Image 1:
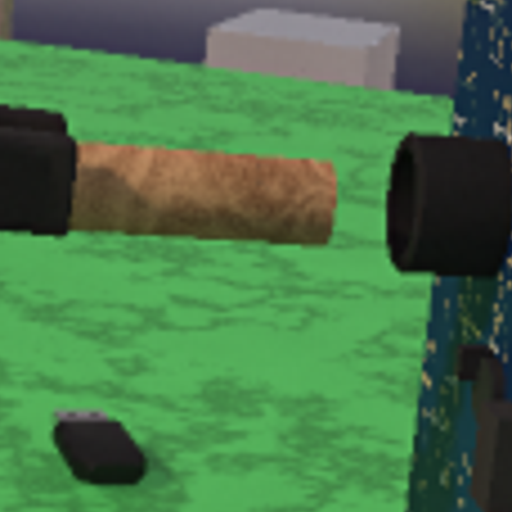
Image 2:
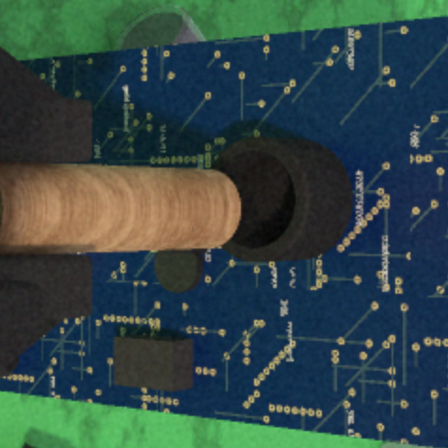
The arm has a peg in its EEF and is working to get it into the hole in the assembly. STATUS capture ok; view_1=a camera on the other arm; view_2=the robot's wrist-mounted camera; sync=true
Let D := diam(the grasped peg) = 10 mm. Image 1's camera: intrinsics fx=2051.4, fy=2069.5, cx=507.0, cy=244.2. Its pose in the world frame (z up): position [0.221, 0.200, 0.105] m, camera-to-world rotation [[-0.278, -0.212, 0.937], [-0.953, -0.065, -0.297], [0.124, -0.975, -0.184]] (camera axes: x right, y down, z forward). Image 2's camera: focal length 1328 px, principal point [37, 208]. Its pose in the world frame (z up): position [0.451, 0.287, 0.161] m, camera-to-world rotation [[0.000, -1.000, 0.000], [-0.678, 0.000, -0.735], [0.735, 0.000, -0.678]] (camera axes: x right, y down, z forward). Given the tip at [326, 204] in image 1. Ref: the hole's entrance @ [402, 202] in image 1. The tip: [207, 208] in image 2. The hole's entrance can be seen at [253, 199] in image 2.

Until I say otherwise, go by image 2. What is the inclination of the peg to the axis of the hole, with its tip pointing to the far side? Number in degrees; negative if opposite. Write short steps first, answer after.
If it were straight, the peg would be seen about 35° from end-on
It's seen about 36° from end-on
Its tail end leans 36 - 35 = 1° to the far side, so its tip points to the near side
So: -1

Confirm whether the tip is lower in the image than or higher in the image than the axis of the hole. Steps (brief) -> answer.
Tip at [207, 208], hole at [253, 199]
Gap along the axis ≈ 9.3 mm
Pushed straight in, it lands at [249, 208]
Its miss has a component of 9.4 px toward the bottom of the picture
Scale that way ≈ 7.63 px/mm
Offset = 9.4 / 7.63 = 1.2 mm
So: lower

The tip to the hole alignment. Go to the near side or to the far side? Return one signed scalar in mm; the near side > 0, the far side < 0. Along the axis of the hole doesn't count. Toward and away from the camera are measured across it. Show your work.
Image 2: tip at [207, 208], hole at [253, 199]
Image 1: tip at [326, 204], hole at [402, 202]
Let g be the gap along the axis, d the offset away from image 2's camera, and s the offset downward in image 2
s ≈ 1.2 mm
In image 2 it looks 5.6 mm out along the axis: 0.55 g + 0.83 d - 0.01 s = 5.6
In image 1 it looks 8.7 mm out along the axis: 0.97 g + 0.04 d - 0.24 s = 8.7
Solving: g = 9.2 mm, d = 0.6 mm
So: 0.6
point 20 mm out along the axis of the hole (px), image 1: [234, 190]
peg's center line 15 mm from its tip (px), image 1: [198, 195]
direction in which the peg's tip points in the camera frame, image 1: [0.95, 0.06, 0.30]
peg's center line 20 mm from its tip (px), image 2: [105, 208]
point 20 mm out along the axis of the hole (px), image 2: [159, 198]
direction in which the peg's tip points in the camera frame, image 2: [0.68, 0.00, 0.73]
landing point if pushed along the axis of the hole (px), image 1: [403, 209]
